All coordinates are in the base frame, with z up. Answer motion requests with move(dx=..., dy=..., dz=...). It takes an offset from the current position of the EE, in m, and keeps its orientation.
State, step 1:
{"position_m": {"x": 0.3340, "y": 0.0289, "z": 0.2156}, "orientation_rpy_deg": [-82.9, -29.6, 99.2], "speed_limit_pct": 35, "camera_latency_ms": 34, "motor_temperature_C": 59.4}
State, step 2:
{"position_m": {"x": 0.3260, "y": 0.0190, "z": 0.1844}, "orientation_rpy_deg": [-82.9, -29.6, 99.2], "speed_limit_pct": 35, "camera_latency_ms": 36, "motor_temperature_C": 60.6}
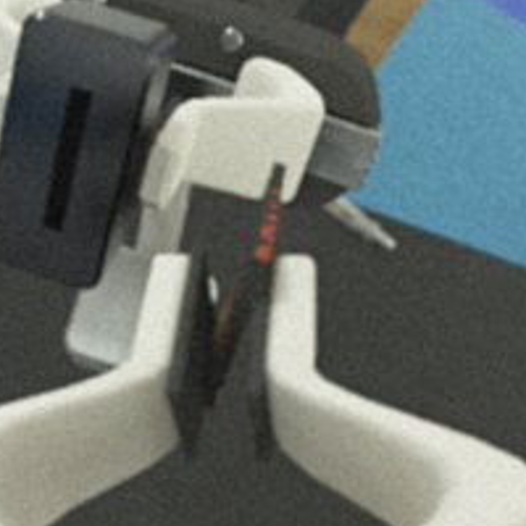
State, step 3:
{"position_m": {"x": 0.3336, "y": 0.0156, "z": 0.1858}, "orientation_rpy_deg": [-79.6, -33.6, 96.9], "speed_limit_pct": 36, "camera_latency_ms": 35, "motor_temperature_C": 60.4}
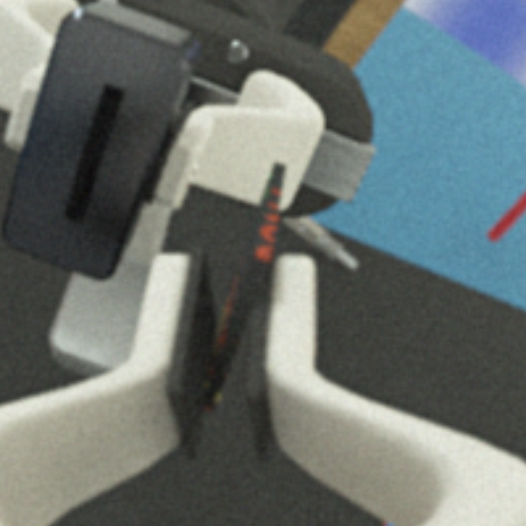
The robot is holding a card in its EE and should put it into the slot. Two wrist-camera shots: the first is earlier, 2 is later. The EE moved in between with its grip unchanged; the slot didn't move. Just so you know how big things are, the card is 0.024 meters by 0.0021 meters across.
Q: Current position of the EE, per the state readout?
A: {"x": 0.3336, "y": 0.0156, "z": 0.1858}
